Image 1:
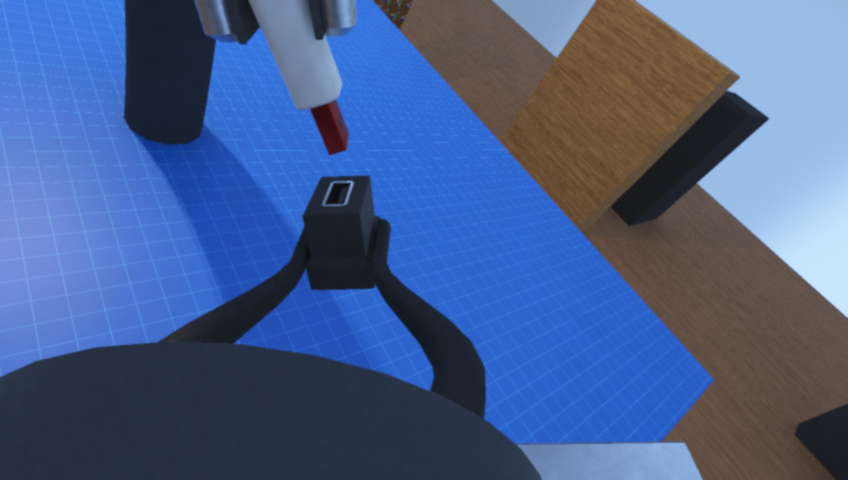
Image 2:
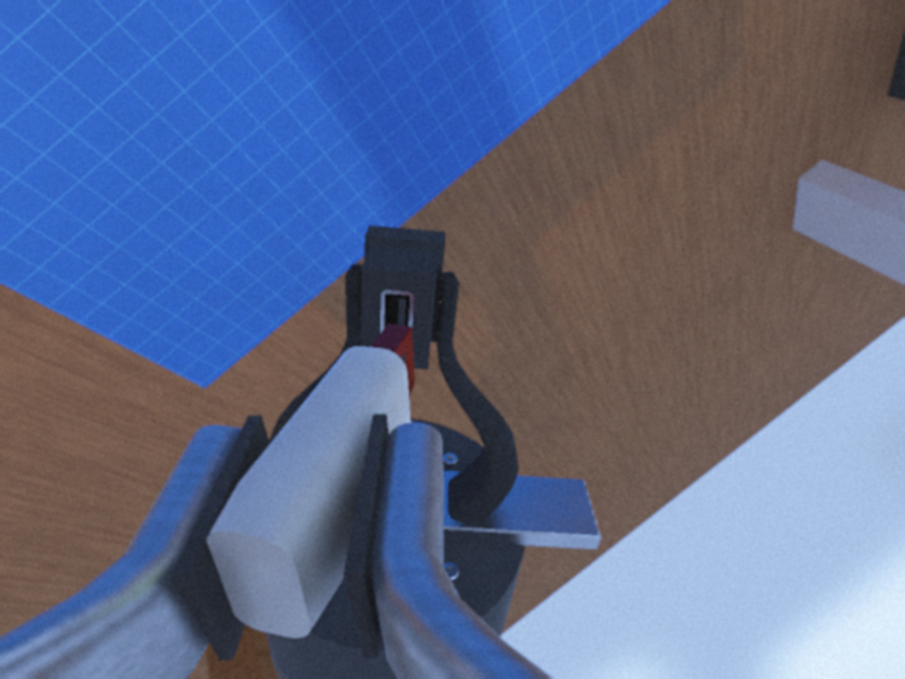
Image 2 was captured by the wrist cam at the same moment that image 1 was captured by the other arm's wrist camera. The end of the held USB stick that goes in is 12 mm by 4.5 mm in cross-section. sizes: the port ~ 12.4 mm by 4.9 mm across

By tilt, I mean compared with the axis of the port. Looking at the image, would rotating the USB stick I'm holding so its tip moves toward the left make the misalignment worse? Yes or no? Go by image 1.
No
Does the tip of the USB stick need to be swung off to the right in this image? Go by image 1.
No.
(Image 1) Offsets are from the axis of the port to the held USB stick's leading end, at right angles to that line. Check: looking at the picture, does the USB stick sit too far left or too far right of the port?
Too far right
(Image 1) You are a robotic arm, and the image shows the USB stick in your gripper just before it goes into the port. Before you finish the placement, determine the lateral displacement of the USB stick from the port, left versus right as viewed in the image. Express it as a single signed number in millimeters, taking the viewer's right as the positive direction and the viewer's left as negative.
+2 mm
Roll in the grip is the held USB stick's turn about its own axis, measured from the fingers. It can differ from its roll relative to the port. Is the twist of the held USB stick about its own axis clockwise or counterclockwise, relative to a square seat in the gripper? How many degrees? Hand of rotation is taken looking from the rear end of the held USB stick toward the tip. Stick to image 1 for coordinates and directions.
0 degrees
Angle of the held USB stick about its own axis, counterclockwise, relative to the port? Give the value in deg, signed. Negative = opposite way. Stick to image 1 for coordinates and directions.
6
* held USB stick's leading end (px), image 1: [339, 144]
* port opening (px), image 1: [338, 193]
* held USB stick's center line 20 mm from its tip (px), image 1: [306, 61]
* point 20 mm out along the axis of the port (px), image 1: [326, 117]
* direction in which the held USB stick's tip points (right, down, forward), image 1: [0.26, 0.80, 0.54]
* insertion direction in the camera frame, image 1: [0.04, 0.83, 0.55]
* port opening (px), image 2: [396, 322]
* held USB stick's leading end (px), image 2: [401, 354]
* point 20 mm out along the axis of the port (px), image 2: [385, 379]
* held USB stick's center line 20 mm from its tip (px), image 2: [358, 426]
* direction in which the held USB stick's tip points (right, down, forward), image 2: [0.22, -0.47, 0.85]
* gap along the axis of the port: 13 mm
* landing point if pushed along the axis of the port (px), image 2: [407, 320]
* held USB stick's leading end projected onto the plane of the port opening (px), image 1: [346, 191]
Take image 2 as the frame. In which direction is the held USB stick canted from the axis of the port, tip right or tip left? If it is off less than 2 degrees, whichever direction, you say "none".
right
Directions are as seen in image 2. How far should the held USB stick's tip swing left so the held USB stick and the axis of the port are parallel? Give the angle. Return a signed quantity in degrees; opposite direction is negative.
13
